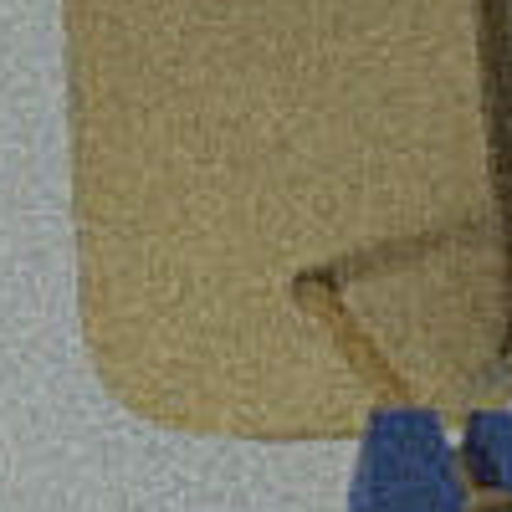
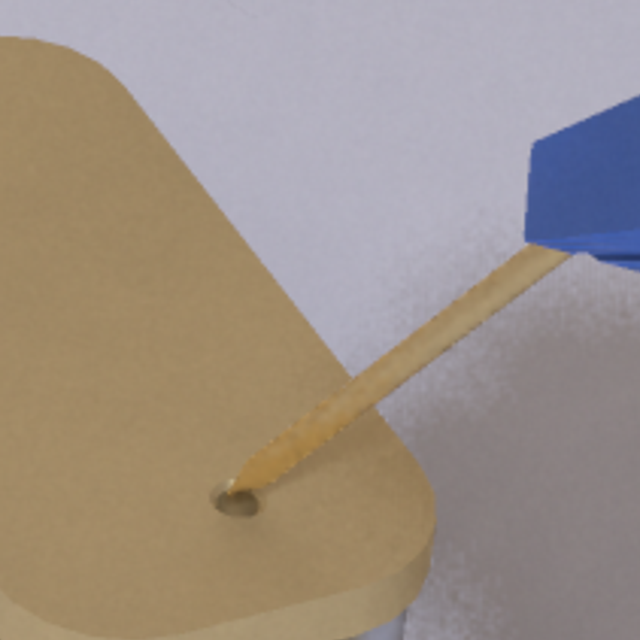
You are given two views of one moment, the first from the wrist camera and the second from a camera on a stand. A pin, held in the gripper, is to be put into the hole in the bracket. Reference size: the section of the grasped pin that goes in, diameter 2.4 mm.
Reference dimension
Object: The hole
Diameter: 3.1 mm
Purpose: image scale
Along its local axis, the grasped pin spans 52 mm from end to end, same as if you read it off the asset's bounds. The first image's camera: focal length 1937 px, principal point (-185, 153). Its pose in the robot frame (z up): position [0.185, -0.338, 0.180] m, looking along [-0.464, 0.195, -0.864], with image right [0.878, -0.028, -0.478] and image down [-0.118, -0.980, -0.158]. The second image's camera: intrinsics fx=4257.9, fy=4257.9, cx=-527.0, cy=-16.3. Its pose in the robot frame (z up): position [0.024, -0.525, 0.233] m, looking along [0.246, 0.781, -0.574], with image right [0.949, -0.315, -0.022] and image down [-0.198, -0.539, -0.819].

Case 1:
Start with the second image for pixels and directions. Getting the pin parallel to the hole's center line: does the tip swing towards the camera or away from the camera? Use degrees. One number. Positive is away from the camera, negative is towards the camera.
-9.7

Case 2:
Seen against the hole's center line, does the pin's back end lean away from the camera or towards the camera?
Towards

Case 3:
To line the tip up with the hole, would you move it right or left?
Right

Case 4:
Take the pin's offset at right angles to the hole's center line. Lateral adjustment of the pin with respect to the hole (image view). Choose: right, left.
Right

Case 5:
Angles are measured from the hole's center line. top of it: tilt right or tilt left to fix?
left

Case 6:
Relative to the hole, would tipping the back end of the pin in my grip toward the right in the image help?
No
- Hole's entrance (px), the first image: (315, 287)
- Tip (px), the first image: (307, 283)
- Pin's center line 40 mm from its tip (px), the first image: (443, 465)
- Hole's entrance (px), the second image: (238, 498)
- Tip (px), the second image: (229, 494)
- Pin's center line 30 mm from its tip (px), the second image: (493, 292)
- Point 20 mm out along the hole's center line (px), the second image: (261, 285)
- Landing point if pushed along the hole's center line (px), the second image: (228, 497)
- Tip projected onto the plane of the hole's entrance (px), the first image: (308, 283)

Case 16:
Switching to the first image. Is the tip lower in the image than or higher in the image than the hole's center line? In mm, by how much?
Higher, 0.1 mm

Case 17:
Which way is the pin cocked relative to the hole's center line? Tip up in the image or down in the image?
Up

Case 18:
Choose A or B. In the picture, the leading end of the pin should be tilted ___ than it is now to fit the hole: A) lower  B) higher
A
